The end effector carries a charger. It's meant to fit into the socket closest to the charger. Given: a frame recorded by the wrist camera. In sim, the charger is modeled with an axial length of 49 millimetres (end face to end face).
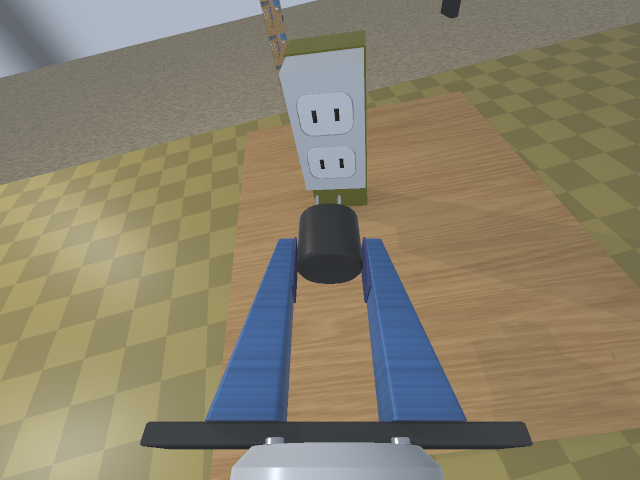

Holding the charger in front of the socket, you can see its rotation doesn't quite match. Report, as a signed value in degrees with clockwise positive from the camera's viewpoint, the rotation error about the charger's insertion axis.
+8 degrees

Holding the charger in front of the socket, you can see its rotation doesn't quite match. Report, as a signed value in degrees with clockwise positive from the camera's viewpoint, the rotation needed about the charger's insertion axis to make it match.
-8 degrees

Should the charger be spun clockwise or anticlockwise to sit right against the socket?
anticlockwise

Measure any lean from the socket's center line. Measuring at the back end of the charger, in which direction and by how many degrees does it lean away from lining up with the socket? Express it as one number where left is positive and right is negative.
-5°

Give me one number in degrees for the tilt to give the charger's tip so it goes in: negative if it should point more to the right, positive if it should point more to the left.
-5°

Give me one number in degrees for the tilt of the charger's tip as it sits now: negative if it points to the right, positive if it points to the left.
+5°

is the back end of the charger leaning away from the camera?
no

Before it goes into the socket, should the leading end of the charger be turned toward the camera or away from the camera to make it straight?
toward
